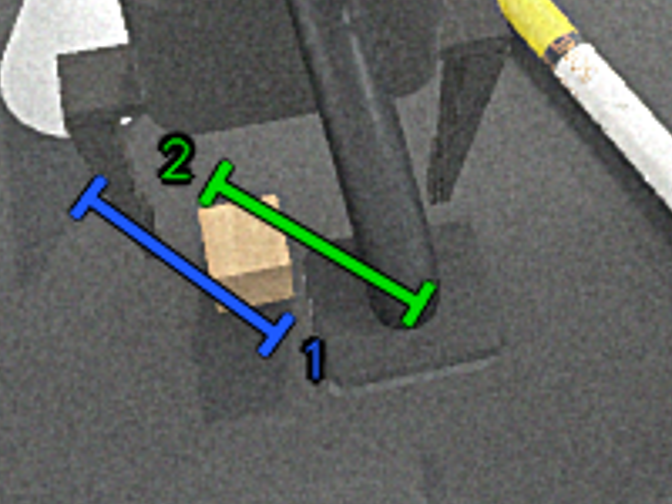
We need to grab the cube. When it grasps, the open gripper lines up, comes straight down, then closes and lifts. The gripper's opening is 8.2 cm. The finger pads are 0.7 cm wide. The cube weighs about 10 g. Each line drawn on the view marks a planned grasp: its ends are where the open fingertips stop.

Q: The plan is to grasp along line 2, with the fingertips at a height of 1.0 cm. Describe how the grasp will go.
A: It slips out as the fingers close.
